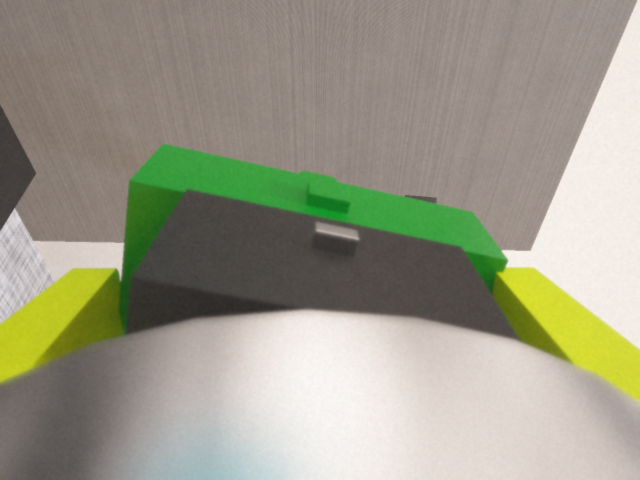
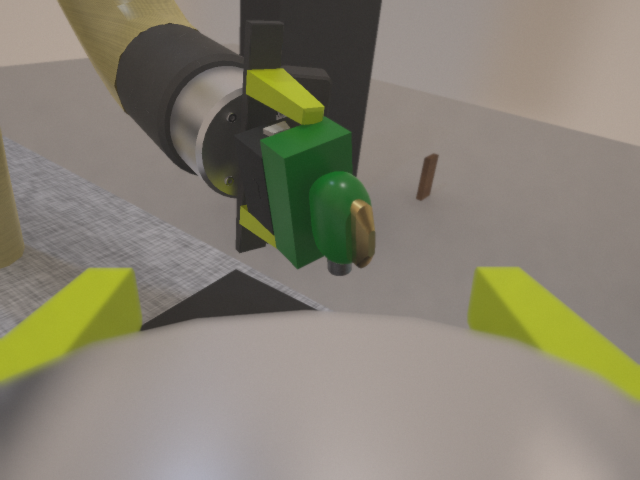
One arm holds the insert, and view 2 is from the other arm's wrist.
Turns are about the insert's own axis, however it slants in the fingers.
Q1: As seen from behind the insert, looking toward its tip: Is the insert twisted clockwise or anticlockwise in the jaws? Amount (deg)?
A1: 13 degrees clockwise
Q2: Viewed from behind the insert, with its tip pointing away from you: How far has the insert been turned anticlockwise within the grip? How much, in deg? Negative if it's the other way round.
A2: -13
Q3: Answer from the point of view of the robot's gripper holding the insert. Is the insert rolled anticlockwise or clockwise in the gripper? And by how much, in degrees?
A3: 13 degrees clockwise
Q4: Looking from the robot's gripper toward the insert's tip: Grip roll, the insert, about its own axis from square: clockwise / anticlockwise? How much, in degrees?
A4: 13 degrees clockwise
